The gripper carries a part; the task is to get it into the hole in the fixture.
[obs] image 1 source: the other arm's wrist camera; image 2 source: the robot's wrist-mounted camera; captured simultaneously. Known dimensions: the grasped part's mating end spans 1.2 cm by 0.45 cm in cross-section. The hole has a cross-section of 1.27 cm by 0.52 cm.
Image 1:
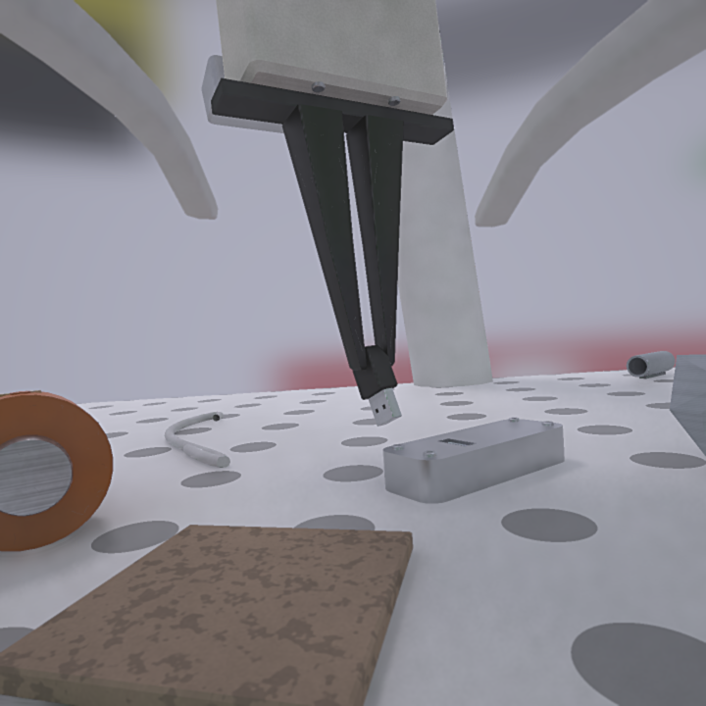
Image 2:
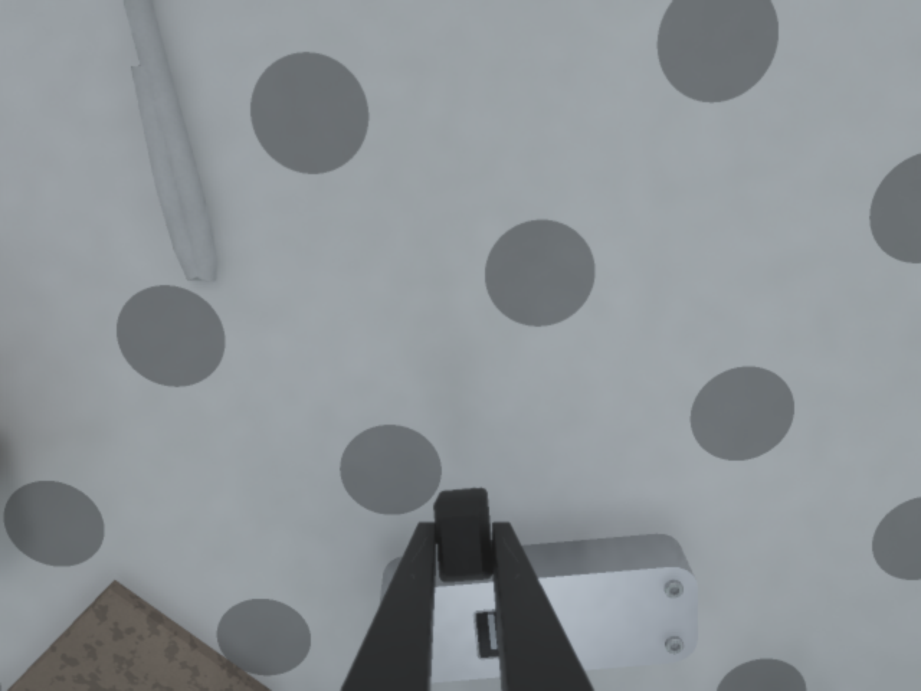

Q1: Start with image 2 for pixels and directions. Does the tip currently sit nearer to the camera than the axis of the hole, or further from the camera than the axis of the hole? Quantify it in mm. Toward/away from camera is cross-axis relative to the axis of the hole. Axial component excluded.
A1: Nearer, 33.7 mm
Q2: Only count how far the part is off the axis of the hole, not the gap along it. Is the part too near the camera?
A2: Yes
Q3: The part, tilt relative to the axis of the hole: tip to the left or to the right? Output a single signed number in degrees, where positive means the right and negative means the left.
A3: 2
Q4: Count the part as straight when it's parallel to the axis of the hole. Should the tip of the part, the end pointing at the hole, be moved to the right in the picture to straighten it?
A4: No
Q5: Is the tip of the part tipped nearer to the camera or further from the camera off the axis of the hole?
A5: Further
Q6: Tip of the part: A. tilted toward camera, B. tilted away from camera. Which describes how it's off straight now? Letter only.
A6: B
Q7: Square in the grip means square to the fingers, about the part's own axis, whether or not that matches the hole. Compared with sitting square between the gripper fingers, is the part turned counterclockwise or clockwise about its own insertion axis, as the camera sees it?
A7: Counterclockwise
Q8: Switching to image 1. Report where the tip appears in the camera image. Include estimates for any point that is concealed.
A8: (389, 421)
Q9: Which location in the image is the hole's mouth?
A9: (456, 442)
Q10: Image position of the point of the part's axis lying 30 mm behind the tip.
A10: (366, 352)
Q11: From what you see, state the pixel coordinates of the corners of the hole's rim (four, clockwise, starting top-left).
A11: (437, 441), (448, 438), (475, 443), (465, 446)
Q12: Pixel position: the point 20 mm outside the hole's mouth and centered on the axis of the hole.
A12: (452, 384)
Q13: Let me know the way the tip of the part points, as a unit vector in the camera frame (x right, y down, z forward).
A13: [0.30, 0.92, -0.26]
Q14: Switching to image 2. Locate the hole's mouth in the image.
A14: (488, 634)
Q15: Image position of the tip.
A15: (468, 516)
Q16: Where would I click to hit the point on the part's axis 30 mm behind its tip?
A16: (461, 545)
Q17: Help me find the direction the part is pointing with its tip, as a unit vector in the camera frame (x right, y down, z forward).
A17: [0.05, 0.04, 1.00]
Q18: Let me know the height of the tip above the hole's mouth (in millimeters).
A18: 4.2 mm
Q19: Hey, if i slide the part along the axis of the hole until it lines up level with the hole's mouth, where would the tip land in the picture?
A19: (467, 506)
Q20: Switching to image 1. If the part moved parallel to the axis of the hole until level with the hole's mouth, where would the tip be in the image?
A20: (390, 431)
